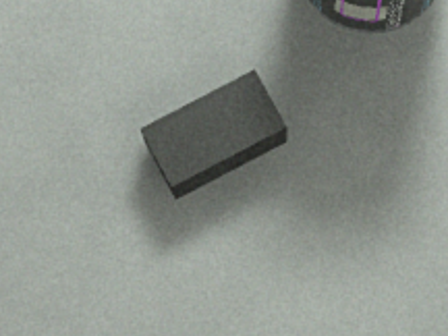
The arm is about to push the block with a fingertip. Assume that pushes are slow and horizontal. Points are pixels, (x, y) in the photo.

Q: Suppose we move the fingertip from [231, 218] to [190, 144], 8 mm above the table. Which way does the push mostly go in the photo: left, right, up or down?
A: up

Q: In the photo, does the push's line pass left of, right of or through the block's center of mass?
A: Left of it

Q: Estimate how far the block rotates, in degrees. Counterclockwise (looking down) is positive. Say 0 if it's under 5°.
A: -45
